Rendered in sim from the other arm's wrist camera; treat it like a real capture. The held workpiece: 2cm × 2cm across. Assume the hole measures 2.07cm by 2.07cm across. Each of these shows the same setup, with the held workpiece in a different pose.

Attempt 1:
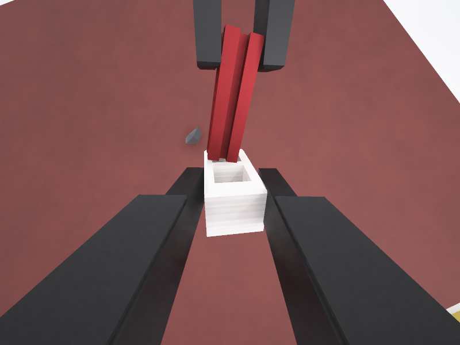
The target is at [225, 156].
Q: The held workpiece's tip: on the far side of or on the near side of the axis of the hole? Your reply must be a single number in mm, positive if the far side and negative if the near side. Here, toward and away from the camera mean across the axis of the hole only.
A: -3.7
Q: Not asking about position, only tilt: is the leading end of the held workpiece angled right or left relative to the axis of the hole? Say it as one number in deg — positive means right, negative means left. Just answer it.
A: -9
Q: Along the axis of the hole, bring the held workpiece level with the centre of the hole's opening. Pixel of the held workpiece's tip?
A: [220, 158]

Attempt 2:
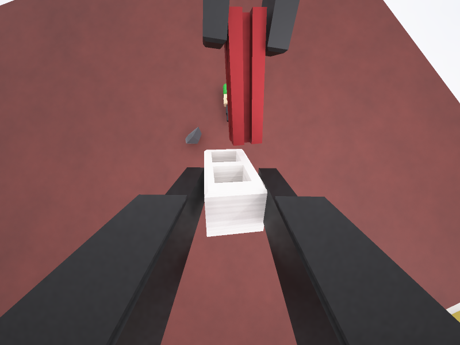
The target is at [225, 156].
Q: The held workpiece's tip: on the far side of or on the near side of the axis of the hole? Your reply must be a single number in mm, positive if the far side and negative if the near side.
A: 3.1
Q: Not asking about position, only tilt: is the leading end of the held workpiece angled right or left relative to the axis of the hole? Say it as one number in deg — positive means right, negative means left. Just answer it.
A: 4
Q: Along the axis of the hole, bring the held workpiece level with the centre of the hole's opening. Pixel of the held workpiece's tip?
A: [243, 155]

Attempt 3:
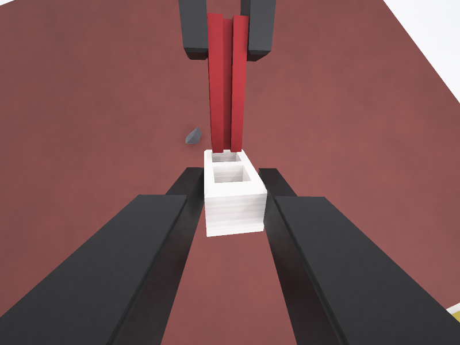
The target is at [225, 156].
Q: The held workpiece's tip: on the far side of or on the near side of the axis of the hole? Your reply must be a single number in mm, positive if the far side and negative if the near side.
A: 0.0
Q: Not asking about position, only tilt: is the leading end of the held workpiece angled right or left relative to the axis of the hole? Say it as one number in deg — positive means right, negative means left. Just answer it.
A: 0
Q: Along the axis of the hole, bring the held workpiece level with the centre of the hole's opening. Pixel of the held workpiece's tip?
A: [225, 156]

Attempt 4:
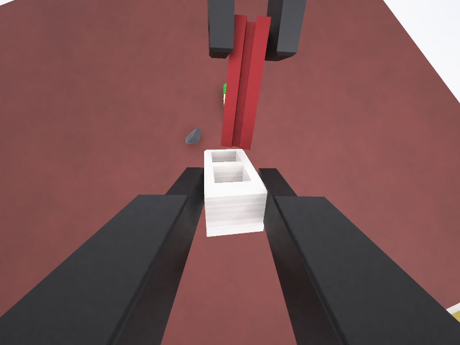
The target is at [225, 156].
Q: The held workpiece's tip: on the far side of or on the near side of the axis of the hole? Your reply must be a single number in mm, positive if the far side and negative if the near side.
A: -1.5
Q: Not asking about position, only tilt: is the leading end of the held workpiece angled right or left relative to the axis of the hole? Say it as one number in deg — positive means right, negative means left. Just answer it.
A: -5
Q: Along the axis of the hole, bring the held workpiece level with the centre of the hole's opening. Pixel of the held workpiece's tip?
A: [236, 157]

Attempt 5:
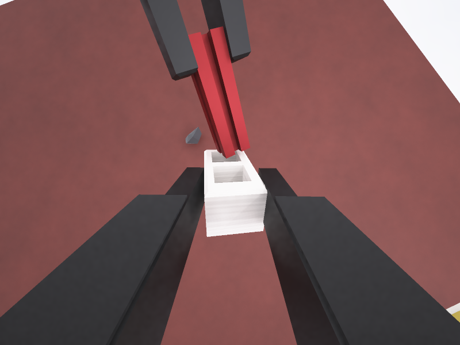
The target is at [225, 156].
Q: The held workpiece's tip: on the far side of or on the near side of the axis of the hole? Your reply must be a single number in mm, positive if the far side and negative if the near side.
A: 5.4
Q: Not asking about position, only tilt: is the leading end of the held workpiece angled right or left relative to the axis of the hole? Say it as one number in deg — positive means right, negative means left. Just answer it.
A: 17
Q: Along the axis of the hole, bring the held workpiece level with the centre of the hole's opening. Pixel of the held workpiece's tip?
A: [232, 153]
